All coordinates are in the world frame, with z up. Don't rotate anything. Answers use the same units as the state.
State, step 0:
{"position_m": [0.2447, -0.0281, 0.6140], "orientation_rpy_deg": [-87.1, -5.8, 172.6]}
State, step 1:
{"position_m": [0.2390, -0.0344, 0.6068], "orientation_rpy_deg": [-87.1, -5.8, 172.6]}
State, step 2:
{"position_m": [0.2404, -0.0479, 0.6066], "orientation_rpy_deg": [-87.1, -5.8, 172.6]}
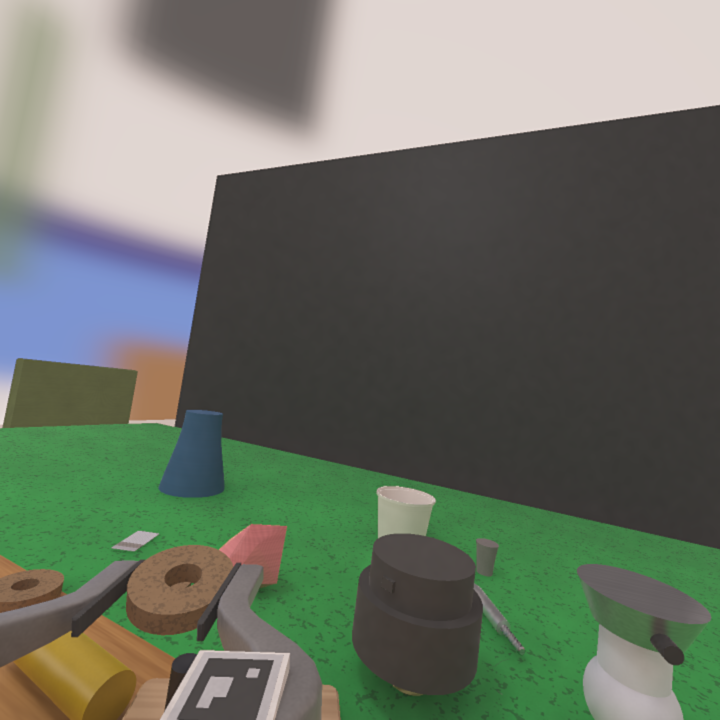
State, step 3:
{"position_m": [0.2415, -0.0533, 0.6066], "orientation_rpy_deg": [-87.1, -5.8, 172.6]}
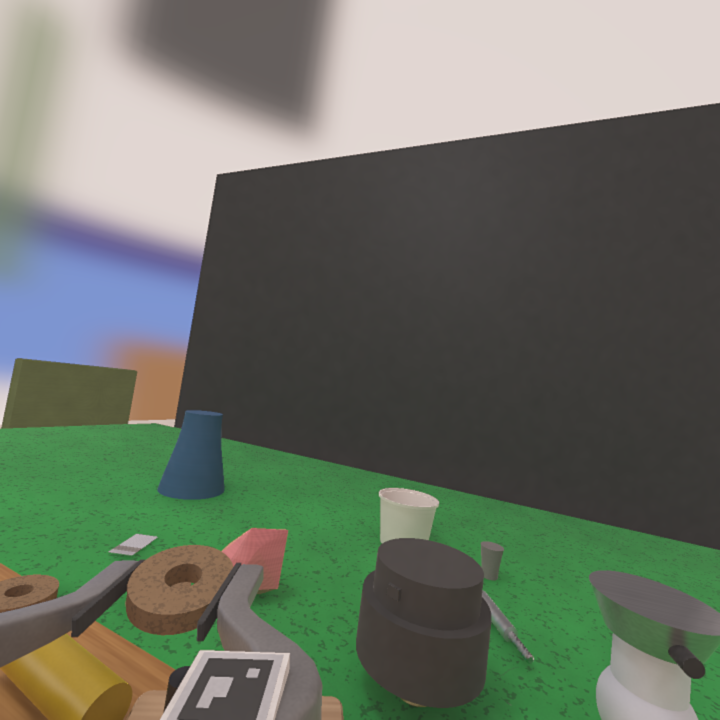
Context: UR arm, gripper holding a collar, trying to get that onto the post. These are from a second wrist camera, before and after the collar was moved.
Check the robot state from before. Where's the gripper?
[0.2415, -0.0533, 0.6066]
